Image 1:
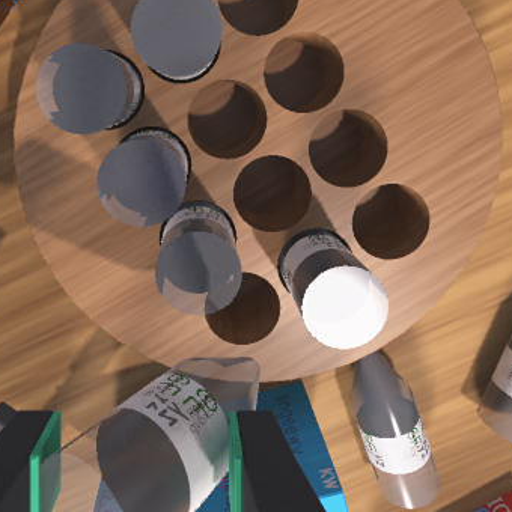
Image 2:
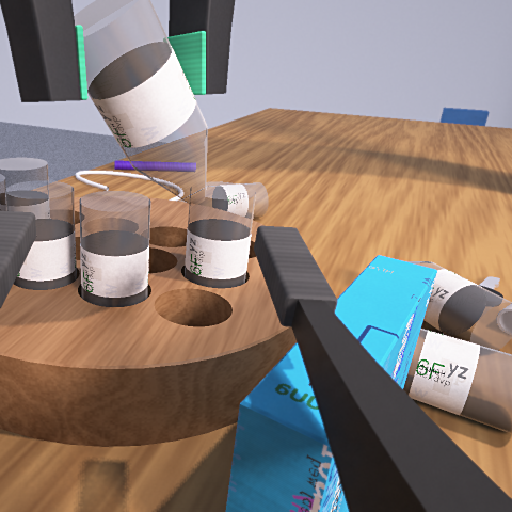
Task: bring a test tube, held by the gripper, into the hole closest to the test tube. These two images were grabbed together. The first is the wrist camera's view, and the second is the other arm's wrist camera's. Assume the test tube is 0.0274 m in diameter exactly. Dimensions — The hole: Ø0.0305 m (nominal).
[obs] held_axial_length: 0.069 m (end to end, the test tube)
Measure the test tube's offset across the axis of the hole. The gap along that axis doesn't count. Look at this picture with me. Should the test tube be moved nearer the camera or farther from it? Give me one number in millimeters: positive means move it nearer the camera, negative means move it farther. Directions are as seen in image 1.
-1.0 mm
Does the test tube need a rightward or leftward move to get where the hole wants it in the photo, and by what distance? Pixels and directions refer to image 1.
Rightward, 1.4 mm
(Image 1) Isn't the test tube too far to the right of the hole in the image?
No
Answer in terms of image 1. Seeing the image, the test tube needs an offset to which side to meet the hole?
The right
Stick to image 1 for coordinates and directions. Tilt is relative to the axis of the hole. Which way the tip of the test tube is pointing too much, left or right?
It points too much to the right.
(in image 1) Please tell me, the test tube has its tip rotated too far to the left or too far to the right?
Too far to the right.
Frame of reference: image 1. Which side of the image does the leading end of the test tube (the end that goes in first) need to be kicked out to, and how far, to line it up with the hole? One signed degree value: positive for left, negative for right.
33.2°
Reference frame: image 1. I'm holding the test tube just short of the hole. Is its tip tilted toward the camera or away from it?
Away from the camera.
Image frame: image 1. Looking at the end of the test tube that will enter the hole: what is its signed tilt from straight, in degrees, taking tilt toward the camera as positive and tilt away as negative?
-9.6°
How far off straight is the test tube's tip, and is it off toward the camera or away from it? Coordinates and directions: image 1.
9.6°, away from the camera
